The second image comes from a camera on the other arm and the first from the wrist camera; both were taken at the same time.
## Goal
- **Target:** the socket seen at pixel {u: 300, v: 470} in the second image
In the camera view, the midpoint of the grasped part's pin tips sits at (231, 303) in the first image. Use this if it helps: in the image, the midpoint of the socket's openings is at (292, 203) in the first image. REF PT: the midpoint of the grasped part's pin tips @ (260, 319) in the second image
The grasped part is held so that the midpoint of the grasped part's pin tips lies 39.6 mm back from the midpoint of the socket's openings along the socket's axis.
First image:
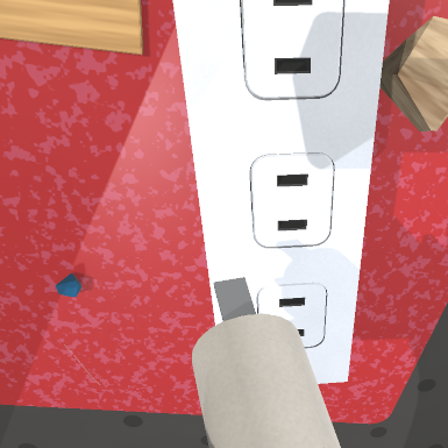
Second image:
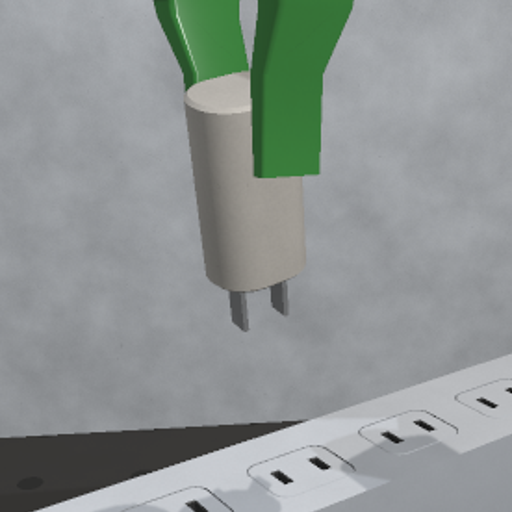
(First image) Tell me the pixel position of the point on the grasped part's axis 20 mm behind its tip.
(252, 378)
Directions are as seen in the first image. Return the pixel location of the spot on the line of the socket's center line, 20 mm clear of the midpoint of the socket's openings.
(300, 246)
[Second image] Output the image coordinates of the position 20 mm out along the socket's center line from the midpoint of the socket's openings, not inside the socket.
(298, 405)
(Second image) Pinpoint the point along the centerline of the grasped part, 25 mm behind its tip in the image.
(253, 235)
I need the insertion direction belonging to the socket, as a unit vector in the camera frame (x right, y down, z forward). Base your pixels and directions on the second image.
[0.00, 0.86, 0.51]
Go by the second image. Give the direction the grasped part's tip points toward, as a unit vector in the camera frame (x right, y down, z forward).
[0.00, 0.74, 0.67]
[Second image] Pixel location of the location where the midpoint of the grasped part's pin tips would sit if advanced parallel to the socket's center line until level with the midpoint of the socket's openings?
(267, 447)
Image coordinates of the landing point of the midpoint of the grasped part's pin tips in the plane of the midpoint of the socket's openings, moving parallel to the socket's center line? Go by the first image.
(227, 207)
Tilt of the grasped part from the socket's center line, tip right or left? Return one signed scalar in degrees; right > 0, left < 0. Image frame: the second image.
+1.3
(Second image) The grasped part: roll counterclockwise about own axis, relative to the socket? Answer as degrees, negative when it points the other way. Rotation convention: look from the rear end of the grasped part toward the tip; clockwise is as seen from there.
0.0
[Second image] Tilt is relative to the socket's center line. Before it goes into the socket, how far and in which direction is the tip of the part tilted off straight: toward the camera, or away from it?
11.9° away from the camera
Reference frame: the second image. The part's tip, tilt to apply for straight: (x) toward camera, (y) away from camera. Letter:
x
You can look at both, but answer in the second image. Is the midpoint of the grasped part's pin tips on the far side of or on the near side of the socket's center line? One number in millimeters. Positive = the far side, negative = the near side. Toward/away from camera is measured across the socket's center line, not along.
+14
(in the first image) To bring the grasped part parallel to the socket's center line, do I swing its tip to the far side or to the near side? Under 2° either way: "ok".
far side
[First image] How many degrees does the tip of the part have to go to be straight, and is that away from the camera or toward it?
8.1°, away from the camera
